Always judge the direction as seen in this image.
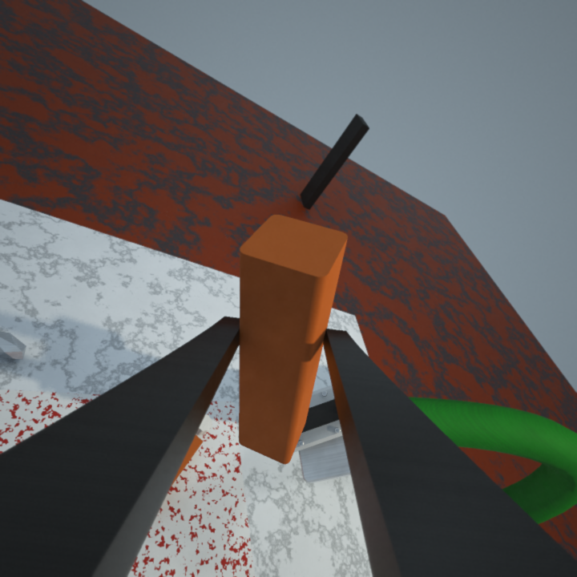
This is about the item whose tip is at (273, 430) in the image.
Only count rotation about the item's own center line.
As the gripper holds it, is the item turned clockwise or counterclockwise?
Clockwise
